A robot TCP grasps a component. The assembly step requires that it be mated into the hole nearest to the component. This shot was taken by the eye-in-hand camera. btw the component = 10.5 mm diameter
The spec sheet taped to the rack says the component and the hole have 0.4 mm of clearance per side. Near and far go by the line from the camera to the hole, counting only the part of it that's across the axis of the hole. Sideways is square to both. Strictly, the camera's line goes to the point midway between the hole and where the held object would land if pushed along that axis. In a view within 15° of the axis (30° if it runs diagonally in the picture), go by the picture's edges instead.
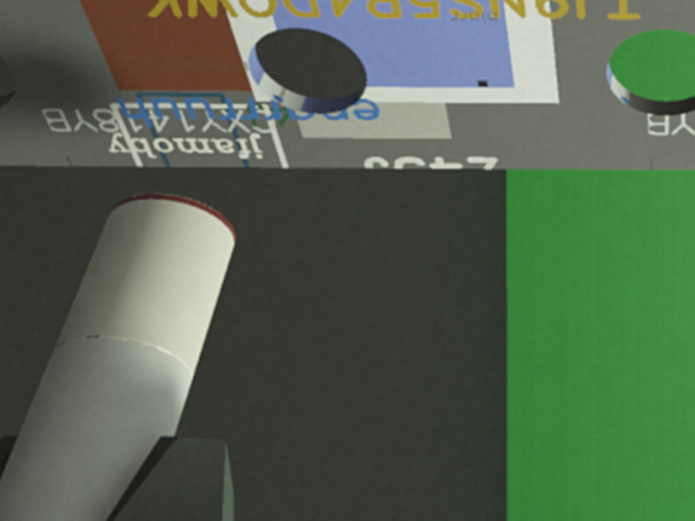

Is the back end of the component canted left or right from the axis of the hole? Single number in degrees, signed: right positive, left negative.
4
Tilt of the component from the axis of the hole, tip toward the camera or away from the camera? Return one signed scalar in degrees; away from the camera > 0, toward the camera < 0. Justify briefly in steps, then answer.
If it were straight, the component would be seen about 55° from end-on
It's seen about 60° from end-on
Its back end leans 60 - 55 = 5° away from the camera, so its tip points toward the camera
Answer: -5
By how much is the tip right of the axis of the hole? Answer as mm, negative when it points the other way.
-5.6
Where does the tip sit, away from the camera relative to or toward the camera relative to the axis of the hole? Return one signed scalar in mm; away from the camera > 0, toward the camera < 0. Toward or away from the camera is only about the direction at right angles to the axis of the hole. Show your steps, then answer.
Tip at x=174, y=224, hole at x=308, y=72
Gap along the axis ≈ 15.8 mm
Pushed straight in, it lands at x=232, y=99
Its miss has a component of 51.0 px away from the camera
Scale that way ≈ 7.1 px/mm
Offset = 51.0 / 7.1 = 7.2 mm
Answer: 7.2
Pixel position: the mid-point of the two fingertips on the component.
x=96, y=459
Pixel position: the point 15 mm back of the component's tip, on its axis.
x=116, y=387
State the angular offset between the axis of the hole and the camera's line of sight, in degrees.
46
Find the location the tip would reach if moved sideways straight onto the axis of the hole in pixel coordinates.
x=259, y=197
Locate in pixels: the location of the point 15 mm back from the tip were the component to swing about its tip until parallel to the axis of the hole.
x=105, y=376
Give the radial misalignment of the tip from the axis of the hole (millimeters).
9.1
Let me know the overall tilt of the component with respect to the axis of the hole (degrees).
7
